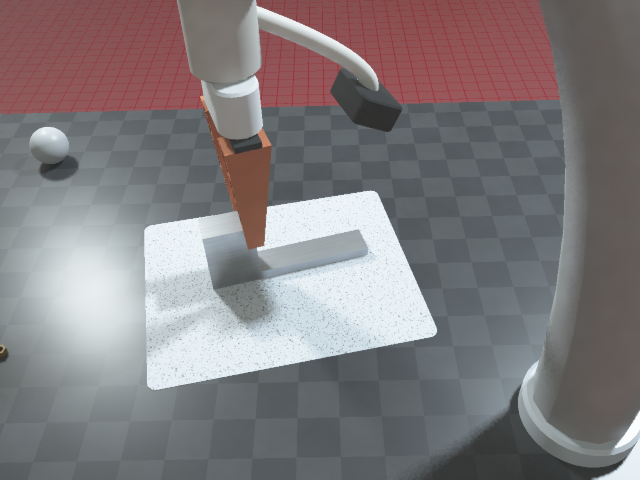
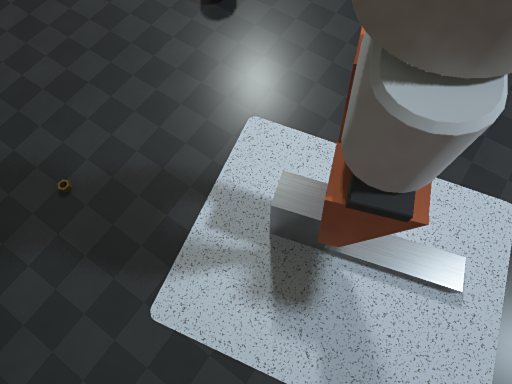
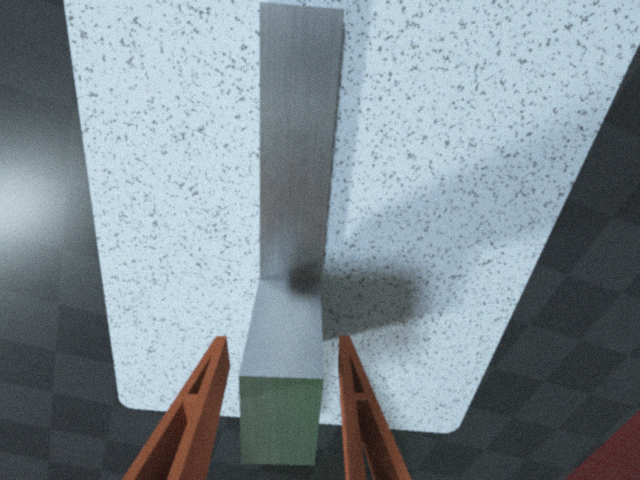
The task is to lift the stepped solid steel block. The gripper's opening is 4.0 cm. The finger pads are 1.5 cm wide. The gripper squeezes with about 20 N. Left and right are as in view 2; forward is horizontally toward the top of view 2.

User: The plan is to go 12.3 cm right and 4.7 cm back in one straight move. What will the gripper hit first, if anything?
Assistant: Nothing
